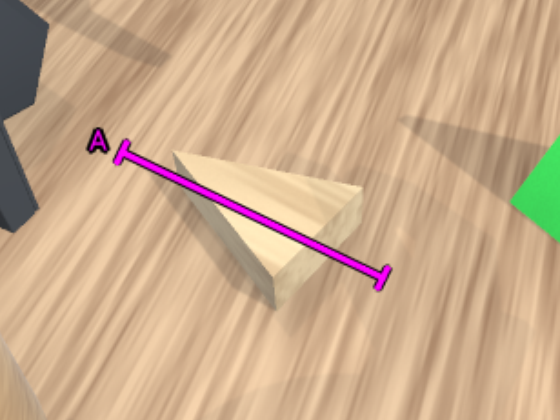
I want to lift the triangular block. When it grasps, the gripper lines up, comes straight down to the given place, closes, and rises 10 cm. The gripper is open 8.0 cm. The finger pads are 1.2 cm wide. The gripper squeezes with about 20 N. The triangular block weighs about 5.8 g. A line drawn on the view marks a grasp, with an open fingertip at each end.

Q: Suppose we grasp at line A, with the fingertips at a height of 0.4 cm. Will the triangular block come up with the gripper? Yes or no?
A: Yes
